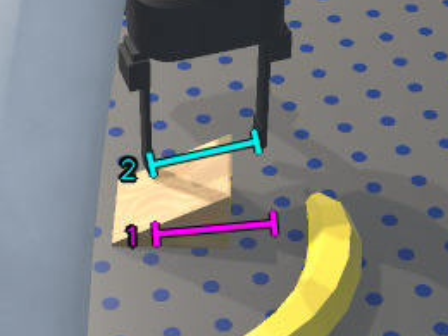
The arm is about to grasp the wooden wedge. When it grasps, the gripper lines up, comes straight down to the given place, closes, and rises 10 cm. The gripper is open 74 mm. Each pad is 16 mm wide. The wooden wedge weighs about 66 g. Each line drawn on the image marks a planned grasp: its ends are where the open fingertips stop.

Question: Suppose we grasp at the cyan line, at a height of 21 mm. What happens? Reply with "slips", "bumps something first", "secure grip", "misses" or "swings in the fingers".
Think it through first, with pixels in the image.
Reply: Open fingertips: (151, 165) and (256, 141)
Way in: clear.
The fingers overlap it by 14 mm from their tips.
They meet a corner or a slope.
That's too steep for friction to hold.
Answer: slips
